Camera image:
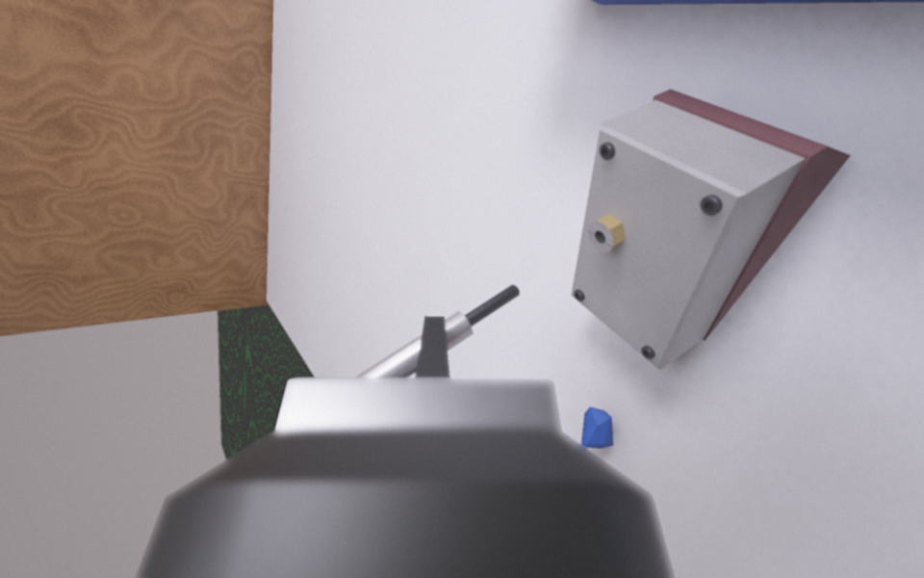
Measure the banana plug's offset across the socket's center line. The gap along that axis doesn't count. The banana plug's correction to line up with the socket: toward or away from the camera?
Toward
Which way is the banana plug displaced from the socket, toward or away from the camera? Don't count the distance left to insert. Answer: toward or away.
away
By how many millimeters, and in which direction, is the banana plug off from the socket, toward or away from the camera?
1.0 mm away from the camera
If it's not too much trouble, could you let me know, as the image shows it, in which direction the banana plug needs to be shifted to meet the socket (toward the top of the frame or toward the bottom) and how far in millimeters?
Toward the top of the frame, 1.4 mm
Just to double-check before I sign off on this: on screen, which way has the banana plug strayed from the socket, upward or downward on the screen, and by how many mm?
Downward, 1.4 mm
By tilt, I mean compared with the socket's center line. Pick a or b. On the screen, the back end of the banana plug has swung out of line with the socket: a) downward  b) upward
a
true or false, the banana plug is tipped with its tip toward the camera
true
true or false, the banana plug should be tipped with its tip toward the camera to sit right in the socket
false
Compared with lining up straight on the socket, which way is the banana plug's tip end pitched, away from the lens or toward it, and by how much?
Toward the lens, 6°
